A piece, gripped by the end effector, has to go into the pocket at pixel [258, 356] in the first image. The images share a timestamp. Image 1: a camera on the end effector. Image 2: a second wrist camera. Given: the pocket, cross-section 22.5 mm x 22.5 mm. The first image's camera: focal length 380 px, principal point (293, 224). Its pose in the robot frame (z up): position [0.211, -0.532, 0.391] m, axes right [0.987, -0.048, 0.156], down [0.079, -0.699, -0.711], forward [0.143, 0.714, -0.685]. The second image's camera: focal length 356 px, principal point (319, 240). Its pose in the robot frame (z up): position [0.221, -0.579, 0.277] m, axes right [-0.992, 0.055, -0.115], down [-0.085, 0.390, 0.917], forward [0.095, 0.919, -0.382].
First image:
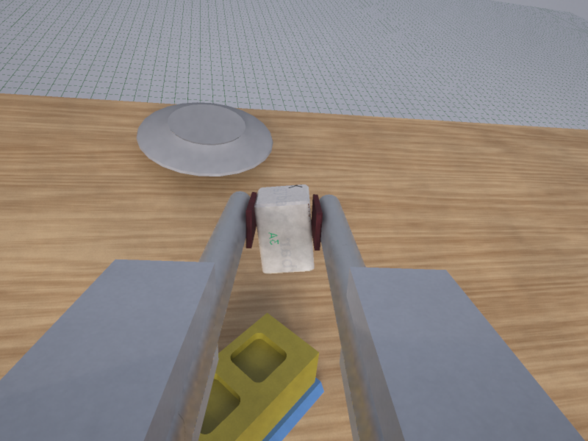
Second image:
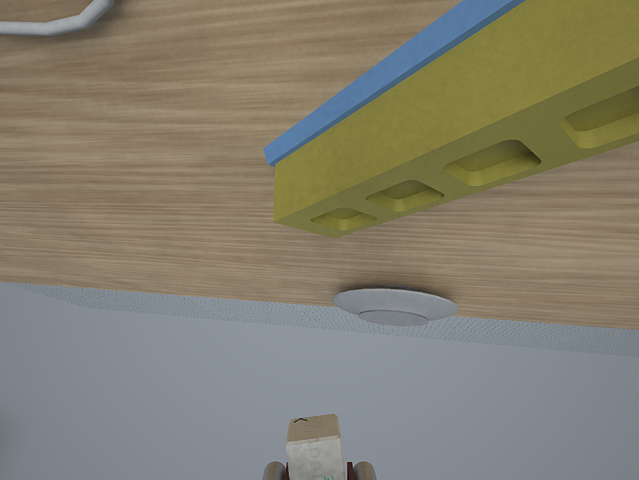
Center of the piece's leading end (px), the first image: (288, 260)
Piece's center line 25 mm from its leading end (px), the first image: (282, 195)
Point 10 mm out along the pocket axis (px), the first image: (258, 344)
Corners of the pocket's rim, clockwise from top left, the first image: (227, 357), (258, 330), (289, 355), (258, 386)
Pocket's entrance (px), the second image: (343, 219)
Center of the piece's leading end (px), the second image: (312, 426)
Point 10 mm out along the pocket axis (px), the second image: (344, 241)
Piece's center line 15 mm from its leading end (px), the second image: (318, 472)
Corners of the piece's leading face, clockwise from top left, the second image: (290, 419), (335, 413), (337, 435), (287, 442)
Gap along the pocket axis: 79 mm
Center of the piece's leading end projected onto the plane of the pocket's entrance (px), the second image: (314, 209)
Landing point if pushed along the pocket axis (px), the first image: (283, 378)
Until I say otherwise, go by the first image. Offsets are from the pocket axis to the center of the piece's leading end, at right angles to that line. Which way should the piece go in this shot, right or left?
It should go left.
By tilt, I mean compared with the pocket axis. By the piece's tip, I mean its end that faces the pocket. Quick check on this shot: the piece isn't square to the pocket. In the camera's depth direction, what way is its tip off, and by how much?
Toward the camera, 14°
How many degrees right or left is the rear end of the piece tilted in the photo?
7° left.
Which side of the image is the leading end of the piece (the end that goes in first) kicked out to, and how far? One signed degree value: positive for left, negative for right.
-7°
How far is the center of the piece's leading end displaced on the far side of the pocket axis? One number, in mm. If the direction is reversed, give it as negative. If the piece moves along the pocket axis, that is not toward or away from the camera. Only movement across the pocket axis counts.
-12
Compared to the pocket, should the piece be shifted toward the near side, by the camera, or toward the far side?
Toward the far side, 12 mm.
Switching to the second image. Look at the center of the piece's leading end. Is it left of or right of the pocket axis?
Left
